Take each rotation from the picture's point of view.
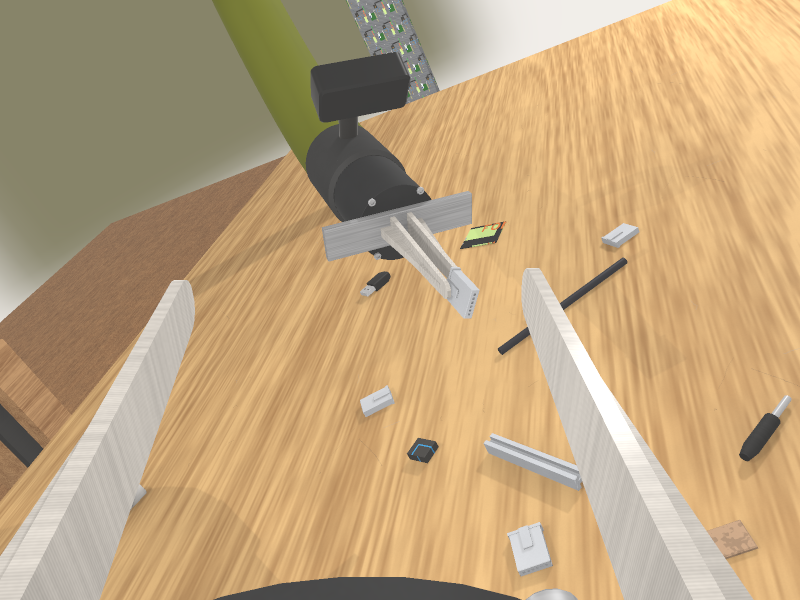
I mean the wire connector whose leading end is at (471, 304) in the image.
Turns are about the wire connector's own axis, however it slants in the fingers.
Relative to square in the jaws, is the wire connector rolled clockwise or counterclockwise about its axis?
Clockwise

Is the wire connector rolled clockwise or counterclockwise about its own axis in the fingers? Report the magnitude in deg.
Clockwise, 17°

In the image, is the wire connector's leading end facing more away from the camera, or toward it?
Toward
